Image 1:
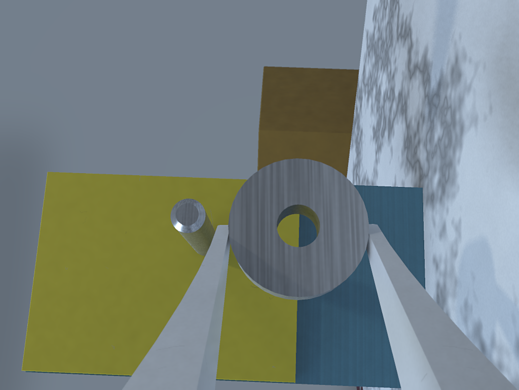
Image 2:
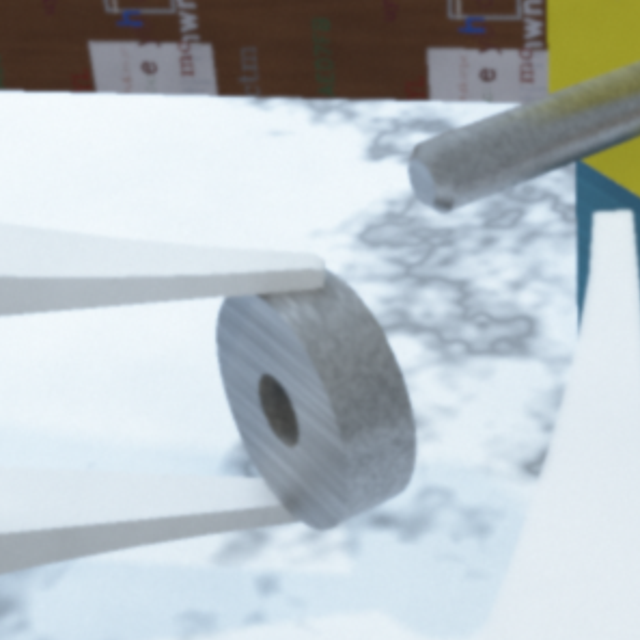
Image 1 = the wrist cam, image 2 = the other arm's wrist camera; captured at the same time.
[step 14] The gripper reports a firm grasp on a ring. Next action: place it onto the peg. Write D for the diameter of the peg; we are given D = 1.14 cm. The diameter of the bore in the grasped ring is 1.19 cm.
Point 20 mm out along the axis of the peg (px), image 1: (178, 201)
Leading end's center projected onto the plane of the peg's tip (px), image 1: (294, 239)

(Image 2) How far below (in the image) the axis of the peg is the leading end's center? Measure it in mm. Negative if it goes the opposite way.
23.4

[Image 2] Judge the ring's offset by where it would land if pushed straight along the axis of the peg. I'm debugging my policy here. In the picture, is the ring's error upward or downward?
Downward
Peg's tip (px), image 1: (187, 214)
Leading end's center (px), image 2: (347, 380)
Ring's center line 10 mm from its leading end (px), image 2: (291, 404)
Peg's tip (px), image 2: (421, 182)
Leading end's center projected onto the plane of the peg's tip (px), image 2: (409, 352)
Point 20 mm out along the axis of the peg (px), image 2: (303, 227)
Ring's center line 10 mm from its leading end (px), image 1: (298, 227)

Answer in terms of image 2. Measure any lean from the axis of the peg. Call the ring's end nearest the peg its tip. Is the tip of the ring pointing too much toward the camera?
No

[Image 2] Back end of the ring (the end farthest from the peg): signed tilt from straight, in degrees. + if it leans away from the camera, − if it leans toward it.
-2°
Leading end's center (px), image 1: (296, 233)
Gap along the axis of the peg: 11.6 mm

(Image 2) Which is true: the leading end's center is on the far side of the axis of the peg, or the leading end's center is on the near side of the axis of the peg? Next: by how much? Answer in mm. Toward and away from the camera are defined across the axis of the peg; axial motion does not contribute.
26.2 mm to the far side
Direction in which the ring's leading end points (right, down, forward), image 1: [0.03, 0.25, 0.97]
